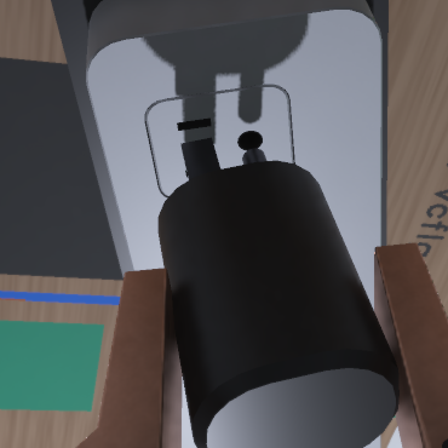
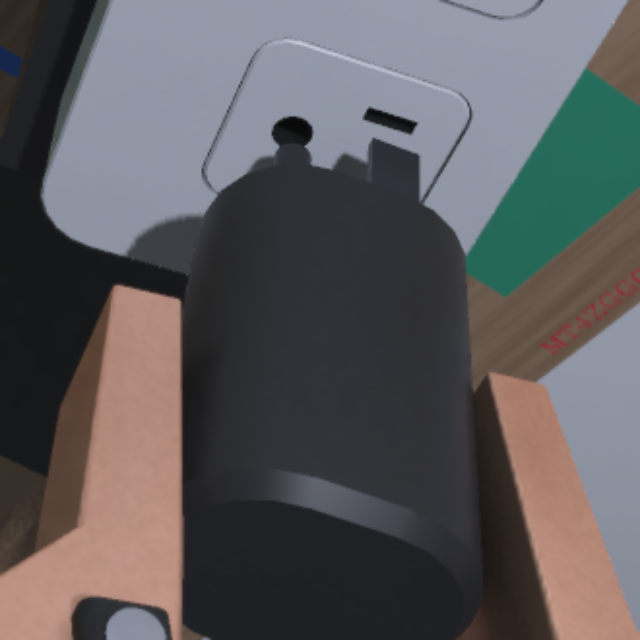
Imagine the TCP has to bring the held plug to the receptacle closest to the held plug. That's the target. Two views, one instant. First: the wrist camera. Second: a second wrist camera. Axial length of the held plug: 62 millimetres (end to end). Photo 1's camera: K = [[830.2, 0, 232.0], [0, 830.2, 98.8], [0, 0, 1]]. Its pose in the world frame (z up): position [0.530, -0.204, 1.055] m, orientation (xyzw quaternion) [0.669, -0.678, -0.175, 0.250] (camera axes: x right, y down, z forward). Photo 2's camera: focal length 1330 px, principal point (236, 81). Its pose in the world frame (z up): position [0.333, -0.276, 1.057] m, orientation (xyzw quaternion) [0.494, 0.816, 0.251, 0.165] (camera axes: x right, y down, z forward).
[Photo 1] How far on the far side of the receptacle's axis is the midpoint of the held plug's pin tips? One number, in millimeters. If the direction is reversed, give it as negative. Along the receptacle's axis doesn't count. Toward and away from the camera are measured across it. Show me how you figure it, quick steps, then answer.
Photo 1: tip at (225, 161), receptacle at (222, 144)
Photo 2: tip at (336, 171), receptacle at (334, 145)
Let g be the gap along the axis, d the offset away from photo 1's camera, and s the offset to the right in photo 1
s ≈ 0.0 mm
In photo 1 it looks 3.5 mm out along the axis: 0.62 g + 0.78 d = 3.5
In photo 2 it looks 3.3 mm out along the axis: 0.61 g - 0.72 d - 0.33 s = 3.3
Solving: g = 5.5 mm, d = 0.1 mm
So: 0.1
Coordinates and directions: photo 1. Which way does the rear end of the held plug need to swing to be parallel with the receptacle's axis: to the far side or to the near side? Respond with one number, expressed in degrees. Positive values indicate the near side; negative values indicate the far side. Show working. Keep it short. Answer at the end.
Tip at (225, 161)
50 mm back along its center line: (283, 359)
If it were straight, that would be at (256, 366)
The difference has a component of 1.7 px to the near side
At about 4.06 px/mm, that's 1.7 / 4.06 = 0.4 mm
Its rear end leans asin(0.4 / 50) = 0° that way
So: 0
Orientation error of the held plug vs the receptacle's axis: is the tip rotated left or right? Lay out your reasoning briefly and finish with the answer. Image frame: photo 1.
Tip at (225, 161)
50 mm back along its center line: (283, 359)
If it were straight, that would be at (256, 366)
The difference has a component of 27.8 px right
At about 6.46 px/mm, that's 27.8 / 6.46 = 4.3 mm
Its rear end leans asin(4.3 / 50) = 5° that way, so its tip points left
So: Left
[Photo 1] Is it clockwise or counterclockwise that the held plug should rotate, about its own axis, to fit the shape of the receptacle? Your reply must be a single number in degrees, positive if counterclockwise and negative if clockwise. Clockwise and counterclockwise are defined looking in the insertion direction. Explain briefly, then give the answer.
Across its tip, its midline runs from (185, 169) to (264, 153)
Matched to the receptacle, that would run from (185, 169) to (264, 153)
So it's rolled about 0°
So: 0
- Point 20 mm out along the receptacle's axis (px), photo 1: (232, 210)
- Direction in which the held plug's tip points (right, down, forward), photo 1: [-0.19, -0.55, 0.81]
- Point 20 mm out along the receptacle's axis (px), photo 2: (340, 249)
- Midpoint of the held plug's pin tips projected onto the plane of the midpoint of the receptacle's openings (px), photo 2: (334, 145)
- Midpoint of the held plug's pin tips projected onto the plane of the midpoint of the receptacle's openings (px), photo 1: (222, 145)
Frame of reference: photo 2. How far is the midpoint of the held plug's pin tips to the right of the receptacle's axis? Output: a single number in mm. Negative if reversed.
0.0
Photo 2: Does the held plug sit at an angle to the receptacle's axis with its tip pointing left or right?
Right
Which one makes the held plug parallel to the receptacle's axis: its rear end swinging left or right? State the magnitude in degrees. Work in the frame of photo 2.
Right, 5°
